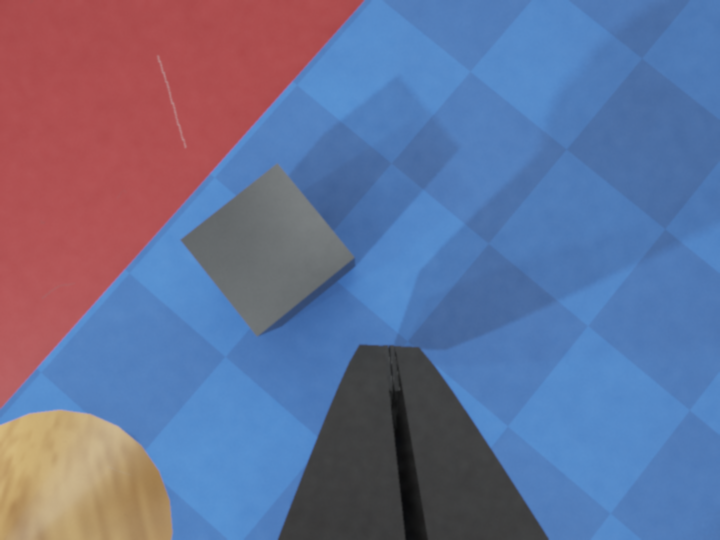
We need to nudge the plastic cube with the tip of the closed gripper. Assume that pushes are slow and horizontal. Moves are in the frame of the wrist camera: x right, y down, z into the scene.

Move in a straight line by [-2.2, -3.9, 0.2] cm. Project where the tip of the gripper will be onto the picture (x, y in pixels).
[316, 242]

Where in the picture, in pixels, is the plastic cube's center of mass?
[279, 255]

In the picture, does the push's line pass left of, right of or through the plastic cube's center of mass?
Right of it

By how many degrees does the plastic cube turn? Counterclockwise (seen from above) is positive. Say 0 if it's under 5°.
35

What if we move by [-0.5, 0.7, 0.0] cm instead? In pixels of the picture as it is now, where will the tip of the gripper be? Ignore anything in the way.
[371, 393]

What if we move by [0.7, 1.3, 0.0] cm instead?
[410, 412]

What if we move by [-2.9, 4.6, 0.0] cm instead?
[291, 519]
